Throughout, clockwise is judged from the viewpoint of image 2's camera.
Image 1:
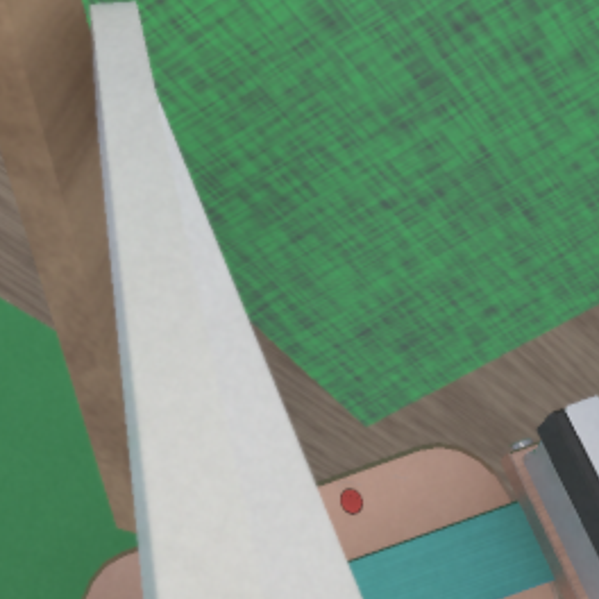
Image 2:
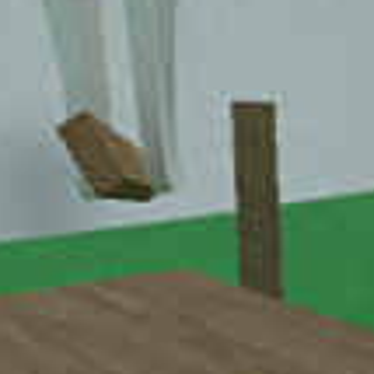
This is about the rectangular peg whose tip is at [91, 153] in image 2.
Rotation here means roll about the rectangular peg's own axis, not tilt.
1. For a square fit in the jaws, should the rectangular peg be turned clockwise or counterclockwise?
Clockwise

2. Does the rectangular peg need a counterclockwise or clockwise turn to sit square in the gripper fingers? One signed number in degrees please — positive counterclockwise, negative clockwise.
-27
